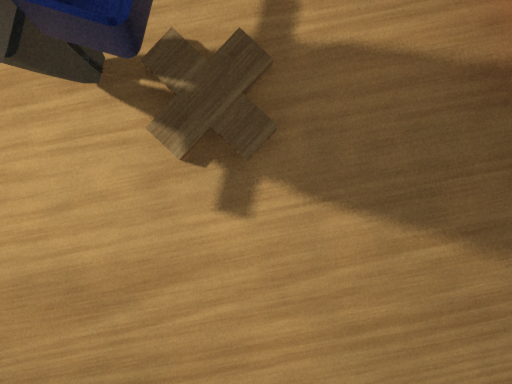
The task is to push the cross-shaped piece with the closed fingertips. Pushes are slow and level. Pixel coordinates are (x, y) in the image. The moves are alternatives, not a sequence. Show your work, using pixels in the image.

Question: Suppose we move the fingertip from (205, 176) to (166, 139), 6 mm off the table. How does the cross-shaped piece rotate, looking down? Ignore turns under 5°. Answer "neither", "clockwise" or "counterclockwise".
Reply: Center of mass: (210, 96)
Looking along the push, its line passes 36 mm left of the center of mass.
Pushing on the left turns it clockwise.
Answer: clockwise

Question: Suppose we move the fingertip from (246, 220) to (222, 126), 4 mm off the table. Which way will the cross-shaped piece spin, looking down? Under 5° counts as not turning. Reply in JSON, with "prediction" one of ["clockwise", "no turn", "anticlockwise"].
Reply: Center of mass: (210, 96)
Looking along the push, its line passes 3 mm right of the center of mass.
The fingertip meets that side 57° from head-on, so it slides along it, and the force ends up right of the center of mass.
That turns it counterclockwise.
Answer: {"prediction": "anticlockwise"}

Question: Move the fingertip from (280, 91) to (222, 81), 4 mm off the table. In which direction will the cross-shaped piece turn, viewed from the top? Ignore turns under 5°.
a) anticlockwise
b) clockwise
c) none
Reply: Center of mass: (210, 96)
Looking along the push, its line passes 10 mm right of the center of mass.
Pushing on the right turns it counterclockwise.
Answer: a
